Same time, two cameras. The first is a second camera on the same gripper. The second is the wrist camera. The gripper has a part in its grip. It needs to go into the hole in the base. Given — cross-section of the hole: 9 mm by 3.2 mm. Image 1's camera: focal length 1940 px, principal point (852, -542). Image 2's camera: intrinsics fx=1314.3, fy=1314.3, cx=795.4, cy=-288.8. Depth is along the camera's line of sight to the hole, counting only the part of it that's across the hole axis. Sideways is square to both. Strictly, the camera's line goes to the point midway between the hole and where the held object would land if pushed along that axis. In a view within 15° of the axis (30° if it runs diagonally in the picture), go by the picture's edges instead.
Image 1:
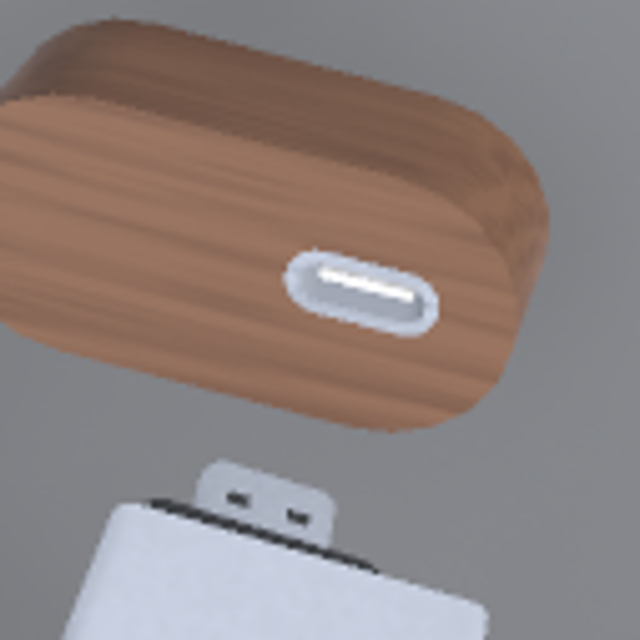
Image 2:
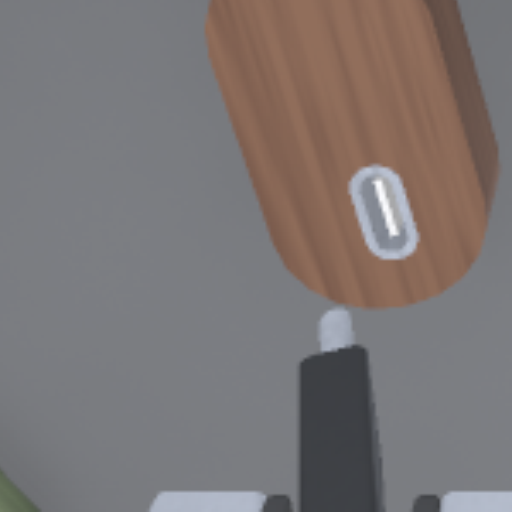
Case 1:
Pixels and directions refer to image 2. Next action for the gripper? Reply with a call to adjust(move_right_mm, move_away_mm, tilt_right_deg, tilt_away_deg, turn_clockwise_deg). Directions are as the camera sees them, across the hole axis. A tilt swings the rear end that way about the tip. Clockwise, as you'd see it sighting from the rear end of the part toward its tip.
adjust(-0.1, -0.1, -17, -2, -11)

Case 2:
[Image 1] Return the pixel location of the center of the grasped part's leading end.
(268, 493)

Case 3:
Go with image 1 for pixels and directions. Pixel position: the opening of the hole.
(362, 293)

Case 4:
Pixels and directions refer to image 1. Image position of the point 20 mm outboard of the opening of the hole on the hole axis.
(251, 523)

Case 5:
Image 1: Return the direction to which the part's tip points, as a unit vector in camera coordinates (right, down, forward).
[-0.15, -0.09, 0.99]

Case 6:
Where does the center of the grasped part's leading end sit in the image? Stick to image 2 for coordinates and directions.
(338, 342)

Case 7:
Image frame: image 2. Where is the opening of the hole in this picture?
(384, 213)

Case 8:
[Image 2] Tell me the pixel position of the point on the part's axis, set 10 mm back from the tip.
(342, 441)

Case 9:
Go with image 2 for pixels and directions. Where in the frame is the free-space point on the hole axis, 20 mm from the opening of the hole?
(330, 361)

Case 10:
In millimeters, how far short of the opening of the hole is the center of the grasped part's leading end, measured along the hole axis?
18 mm

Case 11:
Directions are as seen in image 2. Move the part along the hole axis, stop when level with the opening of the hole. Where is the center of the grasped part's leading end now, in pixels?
(384, 214)

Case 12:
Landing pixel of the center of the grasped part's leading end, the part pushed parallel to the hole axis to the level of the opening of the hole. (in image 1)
(364, 293)
